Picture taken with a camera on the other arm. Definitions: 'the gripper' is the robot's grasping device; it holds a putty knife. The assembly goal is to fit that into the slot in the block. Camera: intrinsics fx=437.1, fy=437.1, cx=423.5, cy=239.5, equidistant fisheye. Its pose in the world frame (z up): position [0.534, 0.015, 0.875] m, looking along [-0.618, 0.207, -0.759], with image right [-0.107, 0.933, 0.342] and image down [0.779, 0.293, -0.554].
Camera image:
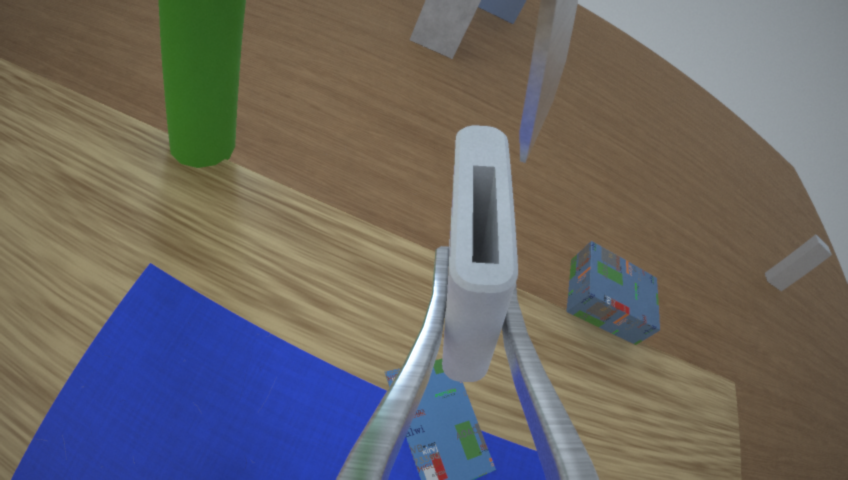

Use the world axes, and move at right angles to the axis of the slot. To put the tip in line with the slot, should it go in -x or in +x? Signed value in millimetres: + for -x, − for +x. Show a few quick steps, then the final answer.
Move right ≈ -7.3 mm, along [0.15, 0.93, 0.35]
Move away from the camera ≈ -0.6 mm, along [-0.99, 0.14, 0.05]
x: -7.3 × 0.15 + -0.6 × -0.99 = -0.5 mm
Answer: 0.5
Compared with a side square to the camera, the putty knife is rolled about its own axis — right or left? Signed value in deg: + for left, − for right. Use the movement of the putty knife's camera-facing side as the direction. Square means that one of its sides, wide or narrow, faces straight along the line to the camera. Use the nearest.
8
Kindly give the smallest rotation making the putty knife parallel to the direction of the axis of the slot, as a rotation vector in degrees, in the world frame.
[0, -2, -1]
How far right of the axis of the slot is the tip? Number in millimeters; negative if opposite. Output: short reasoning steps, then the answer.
Tip at [538, 128], slot at [485, 209]
Gap along the axis ≈ 22.7 mm
Pushed straight in, it lands at [519, 214]
Its miss has a component of 34.4 px right
Scale that way ≈ 4.71 px/mm
Offset = 34.4 / 4.71 = 7.3 mm
Answer: 7.3
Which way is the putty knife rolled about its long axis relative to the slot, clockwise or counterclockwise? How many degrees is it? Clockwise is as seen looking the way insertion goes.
clockwise, 21°
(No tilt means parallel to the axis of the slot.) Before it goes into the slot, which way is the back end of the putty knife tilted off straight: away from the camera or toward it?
The back end is tilted 2° toward the camera.
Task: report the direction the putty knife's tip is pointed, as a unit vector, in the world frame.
[-0.04, 0.35, -0.93]
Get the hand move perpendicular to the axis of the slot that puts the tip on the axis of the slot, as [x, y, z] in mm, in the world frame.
[-0.5, -6.9, -2.6]
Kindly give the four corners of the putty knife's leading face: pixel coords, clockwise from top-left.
[548, 99], [553, 101], [525, 163], [519, 161]
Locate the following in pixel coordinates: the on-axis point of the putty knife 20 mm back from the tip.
[558, 26]
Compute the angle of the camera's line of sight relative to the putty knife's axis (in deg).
52°
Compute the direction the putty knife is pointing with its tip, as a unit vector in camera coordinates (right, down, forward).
[0.01, 0.59, 0.81]
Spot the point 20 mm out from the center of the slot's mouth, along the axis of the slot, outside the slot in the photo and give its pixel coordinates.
[495, 134]
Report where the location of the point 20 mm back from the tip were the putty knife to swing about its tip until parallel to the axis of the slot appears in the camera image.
[558, 24]
